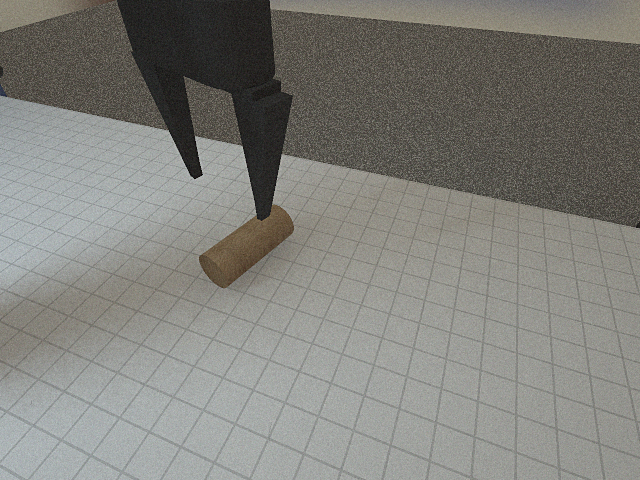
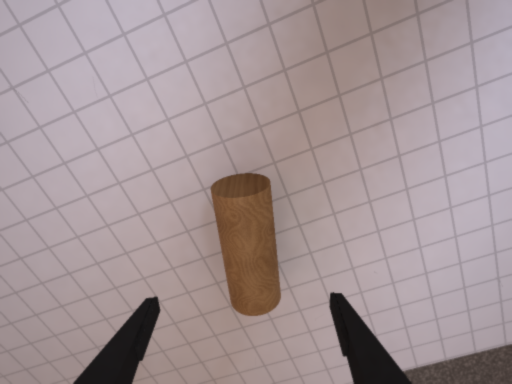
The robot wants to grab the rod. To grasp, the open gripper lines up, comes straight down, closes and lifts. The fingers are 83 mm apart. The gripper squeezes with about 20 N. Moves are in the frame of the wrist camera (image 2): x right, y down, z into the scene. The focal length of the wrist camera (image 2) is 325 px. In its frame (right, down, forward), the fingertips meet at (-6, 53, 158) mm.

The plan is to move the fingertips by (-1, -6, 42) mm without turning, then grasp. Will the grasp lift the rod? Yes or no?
No

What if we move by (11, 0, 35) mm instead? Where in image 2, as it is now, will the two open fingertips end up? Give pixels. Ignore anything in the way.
(194, 283) and (334, 279)

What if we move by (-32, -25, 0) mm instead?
(93, 252) and (262, 247)

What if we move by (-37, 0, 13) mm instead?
(95, 295) and (252, 291)

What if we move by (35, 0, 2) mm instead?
(231, 301) and (400, 297)

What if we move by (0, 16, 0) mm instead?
(159, 336) and (329, 332)

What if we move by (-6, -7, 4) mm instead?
(150, 286) and (316, 282)
